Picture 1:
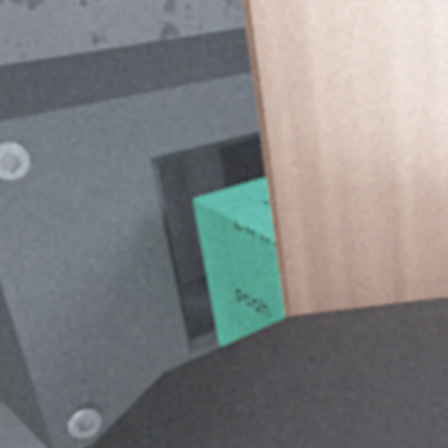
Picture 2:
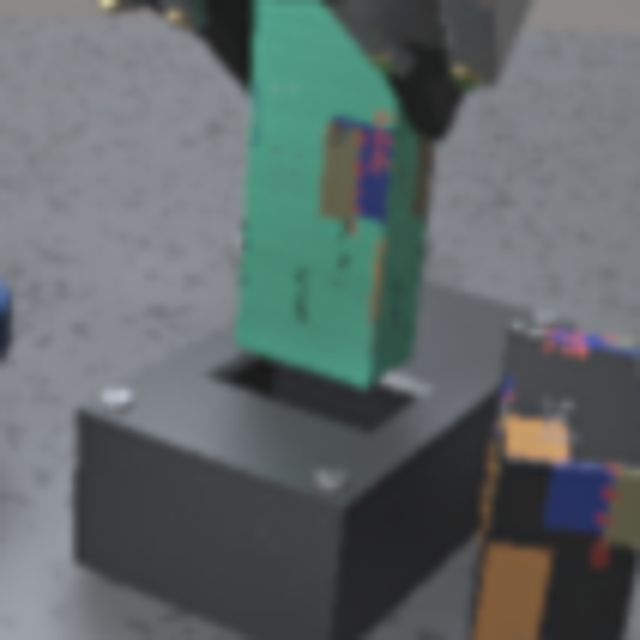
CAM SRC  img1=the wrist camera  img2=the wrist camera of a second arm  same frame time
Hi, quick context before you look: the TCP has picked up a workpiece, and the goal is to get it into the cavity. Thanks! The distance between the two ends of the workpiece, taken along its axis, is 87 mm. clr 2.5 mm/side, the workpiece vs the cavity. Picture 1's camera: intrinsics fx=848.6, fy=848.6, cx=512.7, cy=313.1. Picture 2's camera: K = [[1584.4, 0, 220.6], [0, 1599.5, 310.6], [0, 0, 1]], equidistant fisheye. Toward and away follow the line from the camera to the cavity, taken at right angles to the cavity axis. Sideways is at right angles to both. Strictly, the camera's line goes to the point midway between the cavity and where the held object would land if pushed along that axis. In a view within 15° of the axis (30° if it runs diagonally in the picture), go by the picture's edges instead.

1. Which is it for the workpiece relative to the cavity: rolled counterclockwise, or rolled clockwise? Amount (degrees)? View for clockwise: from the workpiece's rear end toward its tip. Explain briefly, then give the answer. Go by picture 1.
Across its tip, its midline runs from [239, 184] to [262, 332]
Matched to the cavity, that would run from [239, 184] to [262, 332]
So it's rolled about 0°
Answer: 0°
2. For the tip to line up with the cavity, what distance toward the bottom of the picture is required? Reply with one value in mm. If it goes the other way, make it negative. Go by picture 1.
-2.3
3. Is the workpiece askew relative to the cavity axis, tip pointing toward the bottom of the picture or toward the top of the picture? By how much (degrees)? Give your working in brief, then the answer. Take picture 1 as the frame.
Tip at [251, 262]
10 mm back along its center line: [283, 280]
If it were straight, that would be at [283, 280]
The difference has a component of 0.3 px toward the top of the picture
At about 5.84 px/mm, that's 0.3 / 5.84 = 0.1 mm
Its rear end leans asin(0.1 / 10) = 1° that way, so its tip points toward the bottom of the picture
Answer: 1° down
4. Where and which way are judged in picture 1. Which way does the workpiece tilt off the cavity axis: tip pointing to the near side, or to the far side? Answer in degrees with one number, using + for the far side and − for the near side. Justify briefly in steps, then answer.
Tip at [251, 262]
10 mm back along its center line: [283, 280]
If it were straight, that would be at [283, 280]
The difference has a component of 0.2 px to the far side
At about 4.61 px/mm, that's 0.2 / 4.61 = 0.0 mm
Its rear end leans asin(0.0 / 10) = 0° that way
Answer: 0
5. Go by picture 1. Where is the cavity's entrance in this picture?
[237, 240]
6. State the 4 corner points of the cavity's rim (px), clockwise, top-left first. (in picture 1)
[161, 165], [279, 135], [299, 300], [197, 342]
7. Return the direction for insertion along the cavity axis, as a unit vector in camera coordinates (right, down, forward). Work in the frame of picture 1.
[-0.73, -0.35, 0.58]
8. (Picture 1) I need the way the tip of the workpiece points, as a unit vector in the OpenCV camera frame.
[-0.74, -0.35, 0.58]
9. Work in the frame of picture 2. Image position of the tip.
[324, 353]
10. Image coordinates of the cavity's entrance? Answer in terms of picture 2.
[319, 381]
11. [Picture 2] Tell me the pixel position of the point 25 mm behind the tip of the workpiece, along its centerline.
[334, 229]
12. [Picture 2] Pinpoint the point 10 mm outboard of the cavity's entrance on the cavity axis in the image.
[323, 334]
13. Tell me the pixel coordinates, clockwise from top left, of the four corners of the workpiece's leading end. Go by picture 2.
[234, 346], [283, 319], [412, 360], [368, 390]
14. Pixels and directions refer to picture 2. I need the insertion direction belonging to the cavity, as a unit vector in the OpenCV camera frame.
[-0.05, 0.92, 0.38]
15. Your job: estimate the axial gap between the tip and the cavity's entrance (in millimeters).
7.1
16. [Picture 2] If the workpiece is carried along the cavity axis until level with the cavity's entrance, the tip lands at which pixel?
[321, 387]
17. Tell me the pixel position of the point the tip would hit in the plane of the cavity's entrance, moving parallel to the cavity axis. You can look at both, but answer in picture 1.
[229, 250]
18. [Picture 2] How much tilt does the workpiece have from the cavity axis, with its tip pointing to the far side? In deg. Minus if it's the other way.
0
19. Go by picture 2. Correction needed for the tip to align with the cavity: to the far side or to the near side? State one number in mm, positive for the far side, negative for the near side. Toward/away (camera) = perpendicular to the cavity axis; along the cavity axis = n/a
2.3
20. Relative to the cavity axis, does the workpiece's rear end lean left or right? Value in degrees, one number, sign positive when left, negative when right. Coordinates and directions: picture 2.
0
